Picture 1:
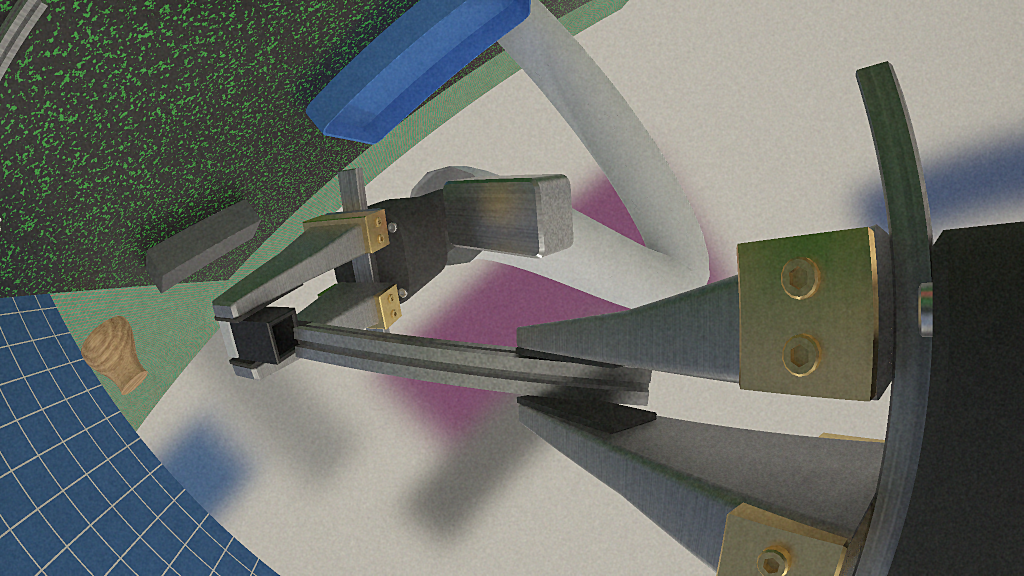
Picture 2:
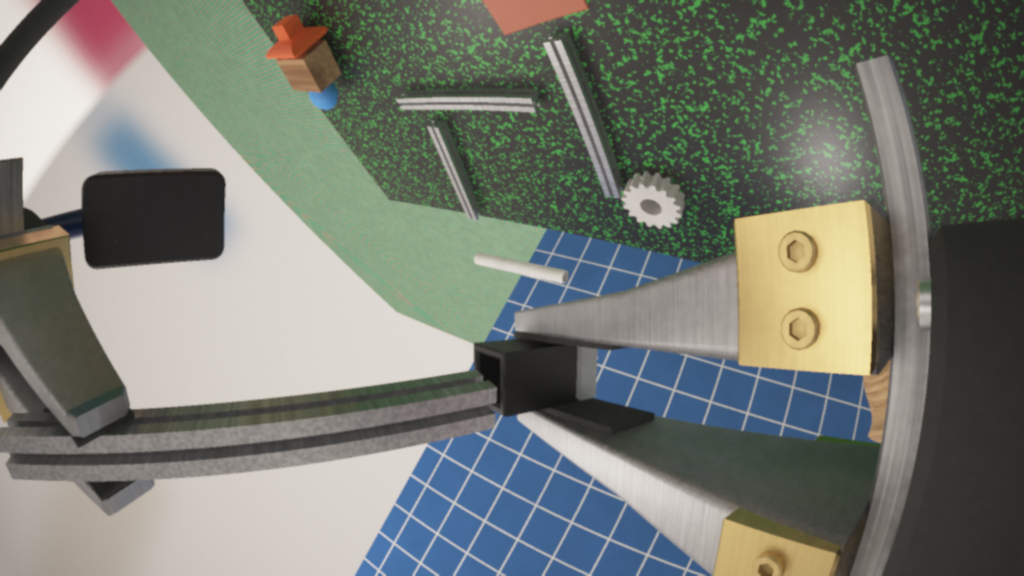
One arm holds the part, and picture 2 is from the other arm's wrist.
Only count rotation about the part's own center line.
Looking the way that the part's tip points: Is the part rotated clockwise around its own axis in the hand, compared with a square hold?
no
